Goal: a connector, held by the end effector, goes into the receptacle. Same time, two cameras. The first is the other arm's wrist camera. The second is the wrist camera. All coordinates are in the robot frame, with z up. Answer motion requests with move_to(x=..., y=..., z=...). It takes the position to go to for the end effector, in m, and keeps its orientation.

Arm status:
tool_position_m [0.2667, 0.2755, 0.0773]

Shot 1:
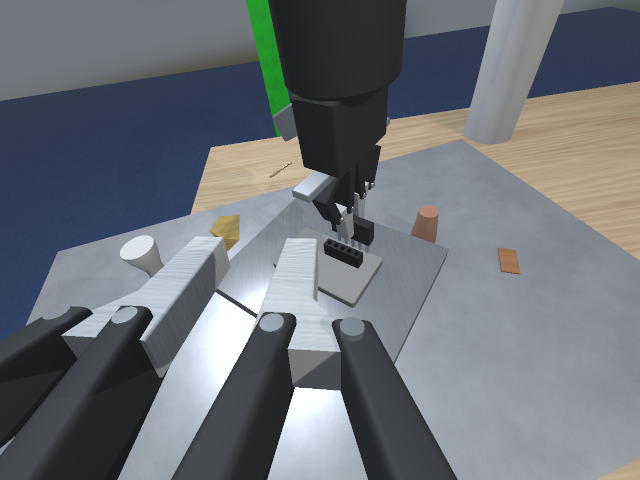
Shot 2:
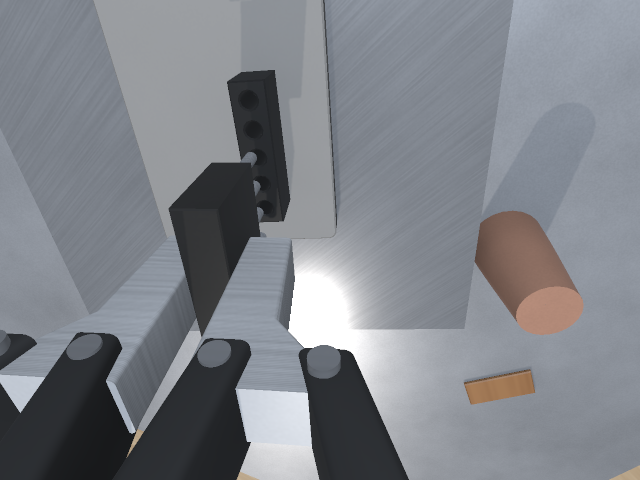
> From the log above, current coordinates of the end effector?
[0.2667, 0.2755, 0.0773]

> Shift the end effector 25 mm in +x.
move_to(x=0.2917, y=0.2755, z=0.0773)
